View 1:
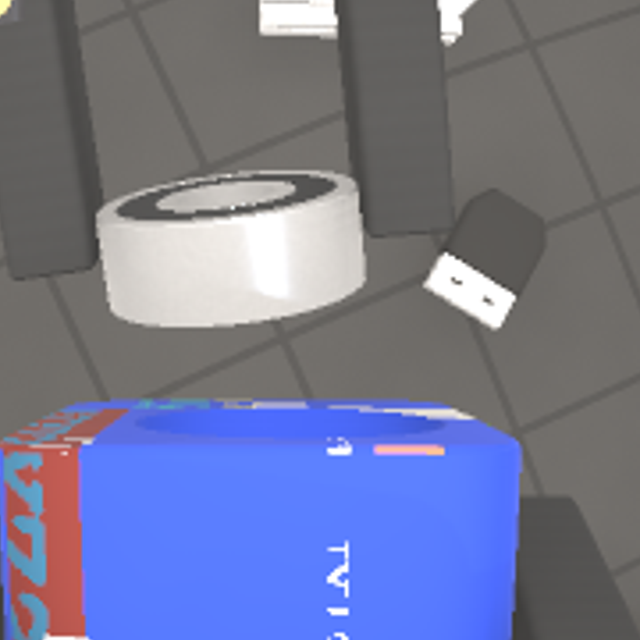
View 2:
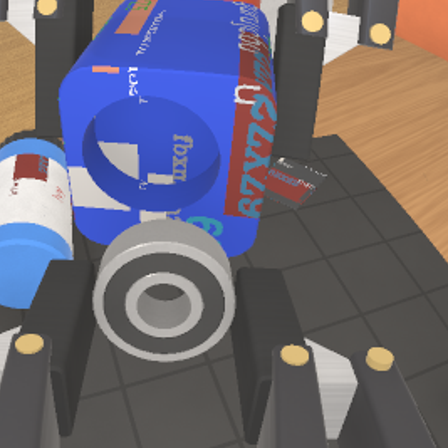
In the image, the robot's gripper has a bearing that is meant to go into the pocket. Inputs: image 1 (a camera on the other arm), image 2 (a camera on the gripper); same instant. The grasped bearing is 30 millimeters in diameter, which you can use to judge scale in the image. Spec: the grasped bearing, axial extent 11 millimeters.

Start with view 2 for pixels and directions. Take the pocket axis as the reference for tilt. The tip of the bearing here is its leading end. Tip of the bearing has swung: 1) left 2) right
1
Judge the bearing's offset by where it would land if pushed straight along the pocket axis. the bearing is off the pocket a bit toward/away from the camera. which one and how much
away, 21.9 mm
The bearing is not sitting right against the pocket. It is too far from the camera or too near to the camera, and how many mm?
Too far from the camera, by 21.9 mm.
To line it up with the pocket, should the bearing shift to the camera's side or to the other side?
the camera's side
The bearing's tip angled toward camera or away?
away
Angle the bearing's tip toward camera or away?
toward
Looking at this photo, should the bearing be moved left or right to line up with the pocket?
It should be moved left.
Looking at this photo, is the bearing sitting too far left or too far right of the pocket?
It's sitting too far right.
